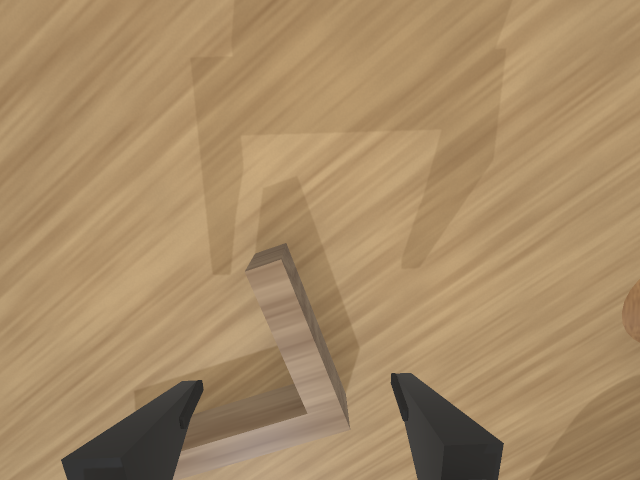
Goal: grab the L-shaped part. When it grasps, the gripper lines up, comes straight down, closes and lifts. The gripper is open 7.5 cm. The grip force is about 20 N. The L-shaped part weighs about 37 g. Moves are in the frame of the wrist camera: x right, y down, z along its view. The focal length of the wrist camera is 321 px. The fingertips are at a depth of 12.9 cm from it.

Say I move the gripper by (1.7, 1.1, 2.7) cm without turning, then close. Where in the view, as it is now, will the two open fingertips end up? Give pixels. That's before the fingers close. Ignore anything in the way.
(257, 383) and (412, 377)

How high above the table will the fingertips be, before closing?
0.7 cm

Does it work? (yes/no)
yes
